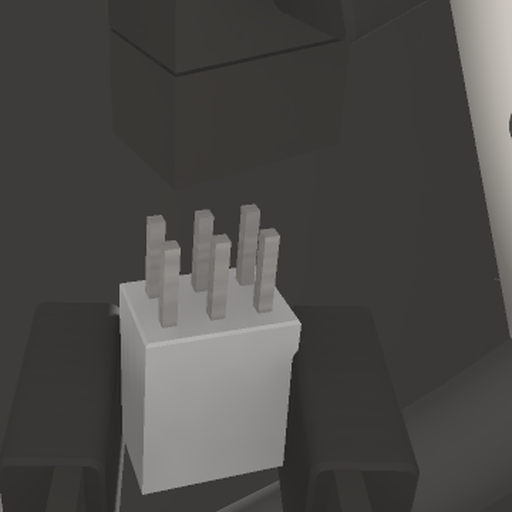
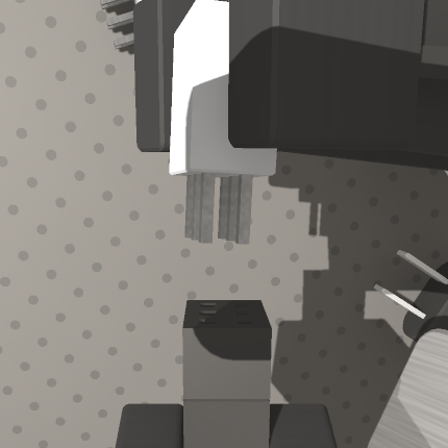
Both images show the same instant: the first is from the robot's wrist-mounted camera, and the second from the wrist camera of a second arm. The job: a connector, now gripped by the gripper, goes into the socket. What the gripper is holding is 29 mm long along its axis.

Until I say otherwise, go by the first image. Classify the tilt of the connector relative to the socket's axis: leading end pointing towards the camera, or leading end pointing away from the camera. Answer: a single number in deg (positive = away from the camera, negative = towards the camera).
4
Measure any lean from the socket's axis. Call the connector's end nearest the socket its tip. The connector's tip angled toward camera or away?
away
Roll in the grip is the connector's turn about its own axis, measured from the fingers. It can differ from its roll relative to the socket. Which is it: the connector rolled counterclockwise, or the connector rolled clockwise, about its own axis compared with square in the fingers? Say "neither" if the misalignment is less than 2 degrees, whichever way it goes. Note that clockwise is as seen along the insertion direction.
clockwise
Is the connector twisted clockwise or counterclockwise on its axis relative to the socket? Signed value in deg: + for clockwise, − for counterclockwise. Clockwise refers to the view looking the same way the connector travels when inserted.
-13
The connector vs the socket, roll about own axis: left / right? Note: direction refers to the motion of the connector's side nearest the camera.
left
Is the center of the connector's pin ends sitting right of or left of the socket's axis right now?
left
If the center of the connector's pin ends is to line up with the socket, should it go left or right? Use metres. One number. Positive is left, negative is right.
-0.0008
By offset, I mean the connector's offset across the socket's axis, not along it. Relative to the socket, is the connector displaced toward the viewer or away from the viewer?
Away from the viewer
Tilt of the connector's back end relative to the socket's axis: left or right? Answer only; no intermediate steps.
left
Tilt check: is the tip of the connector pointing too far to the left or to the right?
right
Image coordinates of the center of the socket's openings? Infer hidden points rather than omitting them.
(224, 137)
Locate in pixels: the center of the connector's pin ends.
(212, 225)
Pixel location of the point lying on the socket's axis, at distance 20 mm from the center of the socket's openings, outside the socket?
(217, 309)
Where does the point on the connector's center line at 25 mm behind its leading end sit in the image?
(200, 418)
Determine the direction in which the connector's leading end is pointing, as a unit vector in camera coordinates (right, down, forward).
[0.03, -0.90, -0.44]
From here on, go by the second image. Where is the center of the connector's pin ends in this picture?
(215, 240)
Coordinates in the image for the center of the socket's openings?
(225, 312)
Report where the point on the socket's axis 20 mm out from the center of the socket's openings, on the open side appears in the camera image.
(226, 172)
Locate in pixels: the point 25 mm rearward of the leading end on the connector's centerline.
(223, 53)
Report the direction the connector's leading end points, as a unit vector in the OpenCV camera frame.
[-0.04, 0.98, 0.18]
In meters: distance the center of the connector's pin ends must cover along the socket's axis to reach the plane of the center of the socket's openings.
0.0106 m
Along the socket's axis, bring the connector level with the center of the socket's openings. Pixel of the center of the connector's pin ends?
(214, 312)
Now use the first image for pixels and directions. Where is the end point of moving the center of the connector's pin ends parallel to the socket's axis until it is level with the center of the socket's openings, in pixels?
(215, 131)
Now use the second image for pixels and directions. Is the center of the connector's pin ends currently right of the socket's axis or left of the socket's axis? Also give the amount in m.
left, 0.0015 m
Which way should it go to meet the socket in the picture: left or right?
Right
